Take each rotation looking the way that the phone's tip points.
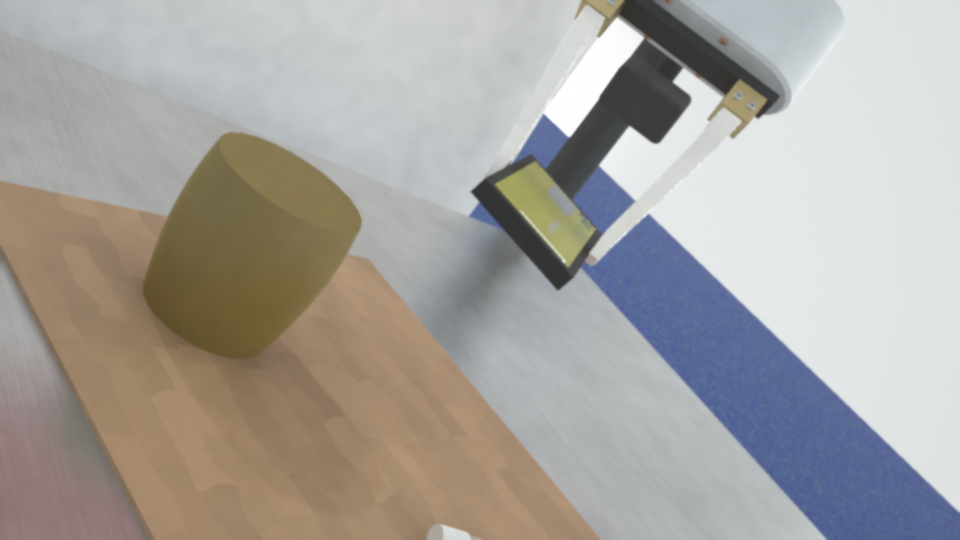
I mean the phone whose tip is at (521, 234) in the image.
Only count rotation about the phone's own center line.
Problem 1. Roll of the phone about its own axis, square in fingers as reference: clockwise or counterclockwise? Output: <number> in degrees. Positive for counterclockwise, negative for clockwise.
11.2
